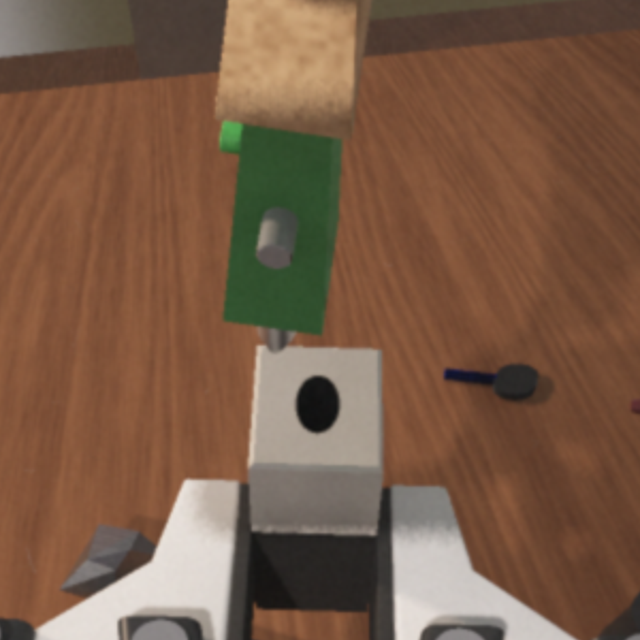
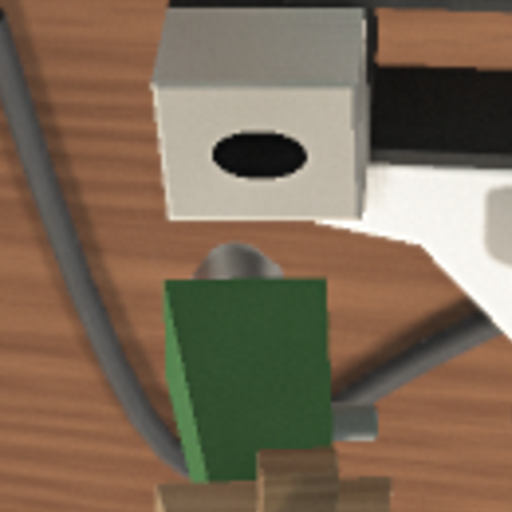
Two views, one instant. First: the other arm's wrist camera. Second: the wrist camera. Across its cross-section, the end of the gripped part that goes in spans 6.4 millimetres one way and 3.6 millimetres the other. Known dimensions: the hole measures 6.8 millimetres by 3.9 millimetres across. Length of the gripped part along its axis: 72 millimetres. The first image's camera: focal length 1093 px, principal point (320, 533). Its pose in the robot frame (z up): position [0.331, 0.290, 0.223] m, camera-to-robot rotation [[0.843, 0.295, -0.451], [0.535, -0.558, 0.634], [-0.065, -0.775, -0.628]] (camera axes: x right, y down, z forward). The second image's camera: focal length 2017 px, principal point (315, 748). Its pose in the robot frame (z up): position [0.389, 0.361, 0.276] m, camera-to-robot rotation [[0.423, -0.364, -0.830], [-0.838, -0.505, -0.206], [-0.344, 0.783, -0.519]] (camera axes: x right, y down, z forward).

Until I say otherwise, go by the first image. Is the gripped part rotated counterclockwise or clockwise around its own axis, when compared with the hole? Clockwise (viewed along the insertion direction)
clockwise

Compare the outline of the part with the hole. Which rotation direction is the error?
Clockwise

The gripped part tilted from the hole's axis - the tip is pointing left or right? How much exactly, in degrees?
left, 3°

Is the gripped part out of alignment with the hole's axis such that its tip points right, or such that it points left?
left

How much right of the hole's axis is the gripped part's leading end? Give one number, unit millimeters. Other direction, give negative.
-3.5

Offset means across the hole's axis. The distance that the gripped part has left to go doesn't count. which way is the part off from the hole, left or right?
left

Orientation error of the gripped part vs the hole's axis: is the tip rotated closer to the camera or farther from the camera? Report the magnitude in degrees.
farther, 10°

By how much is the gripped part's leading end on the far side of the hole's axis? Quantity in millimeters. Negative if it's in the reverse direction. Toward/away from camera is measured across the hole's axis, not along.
1.5

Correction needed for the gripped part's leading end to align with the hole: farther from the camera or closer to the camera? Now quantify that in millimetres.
closer, 1.5 mm
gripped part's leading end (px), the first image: (277, 336)
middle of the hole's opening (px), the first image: (317, 403)
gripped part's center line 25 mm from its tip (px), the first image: (294, 106)
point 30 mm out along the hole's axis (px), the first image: (326, 97)
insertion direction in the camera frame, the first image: [-0.02, 0.56, 0.83]
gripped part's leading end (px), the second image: (234, 254)
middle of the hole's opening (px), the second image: (259, 155)
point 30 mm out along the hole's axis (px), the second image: (217, 440)
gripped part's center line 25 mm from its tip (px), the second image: (265, 479)
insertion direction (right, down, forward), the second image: [0.07, -0.77, 0.64]
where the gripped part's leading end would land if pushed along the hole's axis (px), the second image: (243, 198)
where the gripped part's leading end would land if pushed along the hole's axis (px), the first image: (278, 390)
